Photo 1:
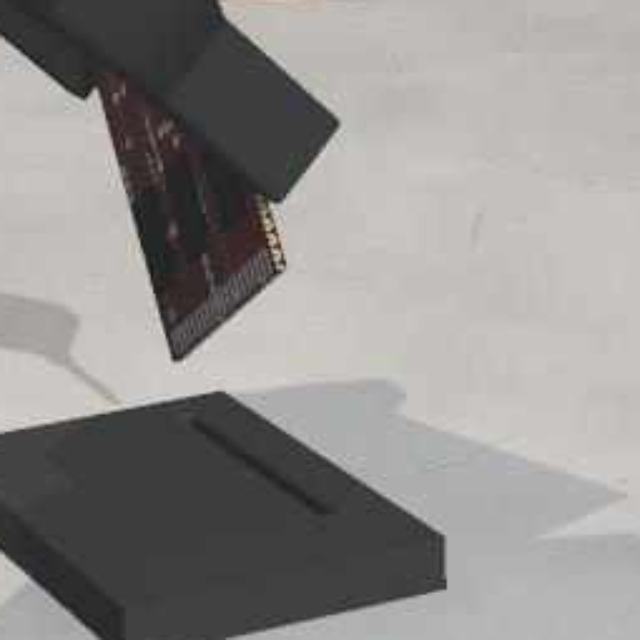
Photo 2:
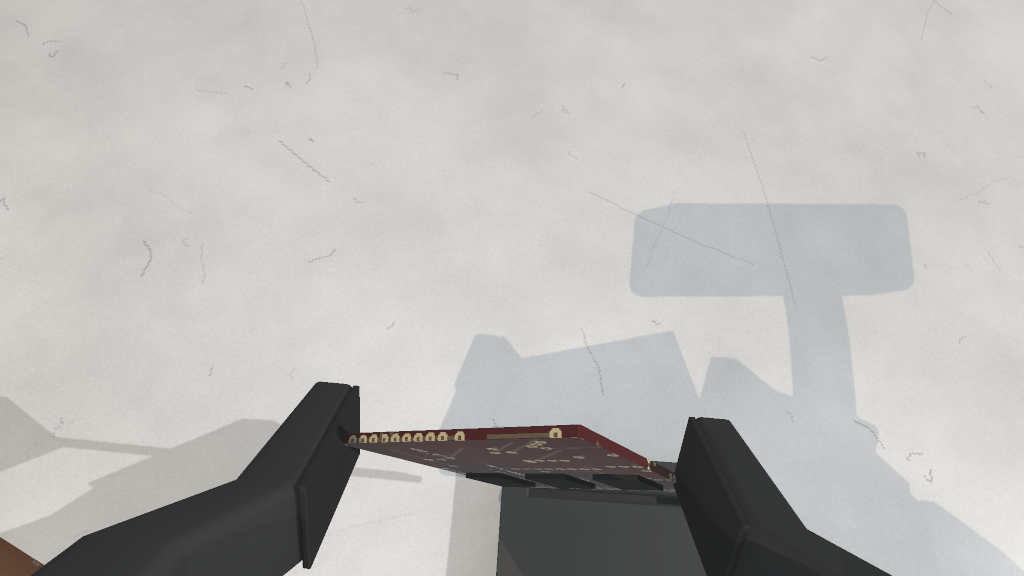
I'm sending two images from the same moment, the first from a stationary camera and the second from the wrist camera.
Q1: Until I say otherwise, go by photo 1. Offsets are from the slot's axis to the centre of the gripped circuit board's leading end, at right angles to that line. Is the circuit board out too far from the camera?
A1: Yes
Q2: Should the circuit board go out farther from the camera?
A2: No
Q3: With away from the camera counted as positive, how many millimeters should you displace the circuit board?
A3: -7.2 mm
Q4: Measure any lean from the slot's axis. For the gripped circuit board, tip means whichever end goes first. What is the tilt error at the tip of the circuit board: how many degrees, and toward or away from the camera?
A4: 32° toward the camera
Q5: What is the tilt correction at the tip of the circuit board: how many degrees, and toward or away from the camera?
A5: 32° away from the camera
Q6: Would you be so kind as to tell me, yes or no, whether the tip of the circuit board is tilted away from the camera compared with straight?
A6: No
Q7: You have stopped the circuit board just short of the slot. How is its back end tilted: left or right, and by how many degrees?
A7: Left, 14°
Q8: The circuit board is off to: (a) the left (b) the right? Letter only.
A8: a
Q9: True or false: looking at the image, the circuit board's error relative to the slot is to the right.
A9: False
